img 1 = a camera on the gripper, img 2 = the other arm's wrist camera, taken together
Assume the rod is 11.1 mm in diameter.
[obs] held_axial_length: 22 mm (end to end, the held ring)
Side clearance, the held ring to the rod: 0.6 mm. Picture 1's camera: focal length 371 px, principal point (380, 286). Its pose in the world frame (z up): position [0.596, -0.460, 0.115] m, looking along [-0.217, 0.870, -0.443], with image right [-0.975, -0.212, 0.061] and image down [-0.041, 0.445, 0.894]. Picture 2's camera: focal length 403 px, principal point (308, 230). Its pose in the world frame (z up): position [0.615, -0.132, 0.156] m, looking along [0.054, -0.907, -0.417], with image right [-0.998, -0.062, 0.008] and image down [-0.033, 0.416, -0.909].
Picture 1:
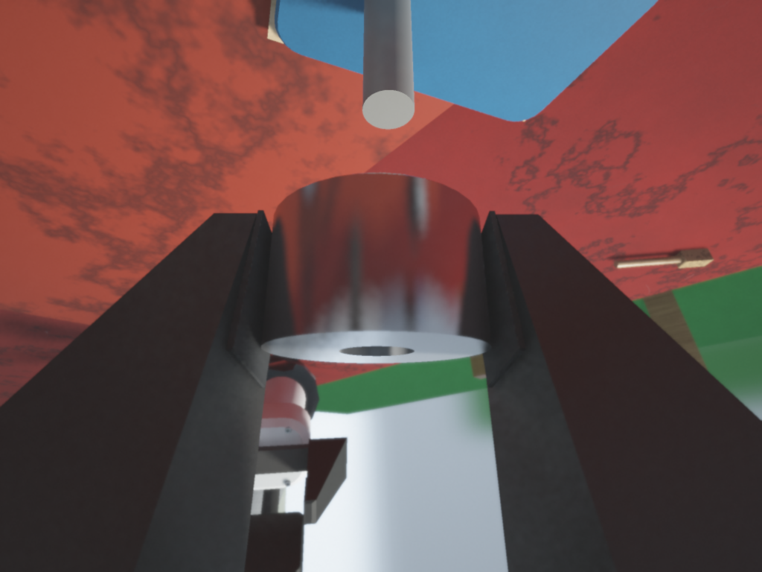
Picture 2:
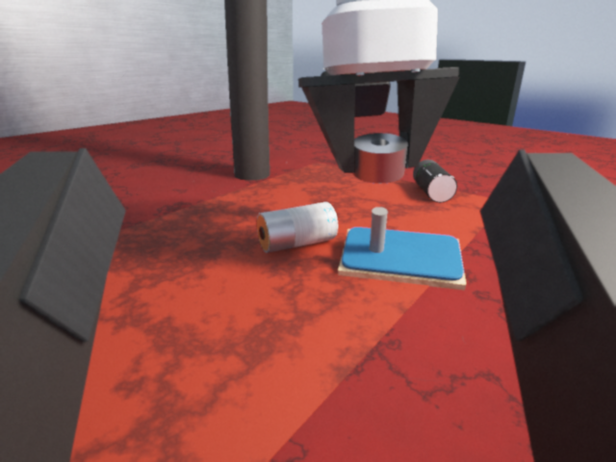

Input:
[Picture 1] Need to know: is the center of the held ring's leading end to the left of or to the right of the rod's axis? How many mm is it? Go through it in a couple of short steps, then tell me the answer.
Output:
Leading end at (376, 230), rod at (388, 110)
Gap along the axis ≈ 29.9 mm
Pushed straight on, it lands at (377, 97)
Its miss has a component of 11.4 px left
Scale that way ≈ 4.8 px/mm
Offset = 11.4 / 4.8 = 2.4 mm
=> 2.4 mm left

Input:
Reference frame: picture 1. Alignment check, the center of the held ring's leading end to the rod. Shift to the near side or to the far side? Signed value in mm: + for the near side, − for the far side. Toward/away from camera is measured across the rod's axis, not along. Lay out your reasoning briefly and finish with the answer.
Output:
Picture 1: leading end at (376, 230), rod at (388, 110)
Picture 2: leading end at (377, 171), rod at (379, 211)
Let g be the gap along the axis, d the offset away from picture 1's camera, and s the offset to the right in picture 1
s ≈ -2.4 mm
In picture 1 it looks 19.4 mm out along the axis: 0.73 g + 0.68 d + 0.01 s = 19.4
In picture 2 it looks 27.0 mm out along the axis: 0.86 g - 0.48 d + 0.18 s = 27.0
Solving: g = 29.9 mm, d = -3.6 mm
=> -3.6
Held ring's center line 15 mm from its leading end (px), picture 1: (376, 312)
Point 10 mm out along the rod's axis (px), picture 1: (388, 150)
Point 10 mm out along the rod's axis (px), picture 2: (380, 199)
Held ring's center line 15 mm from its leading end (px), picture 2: (379, 151)
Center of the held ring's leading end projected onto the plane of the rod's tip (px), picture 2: (374, 208)

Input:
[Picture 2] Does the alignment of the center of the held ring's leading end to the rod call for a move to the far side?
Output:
No

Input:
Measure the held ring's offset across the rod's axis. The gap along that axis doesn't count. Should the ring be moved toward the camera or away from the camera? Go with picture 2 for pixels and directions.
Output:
toward the camera
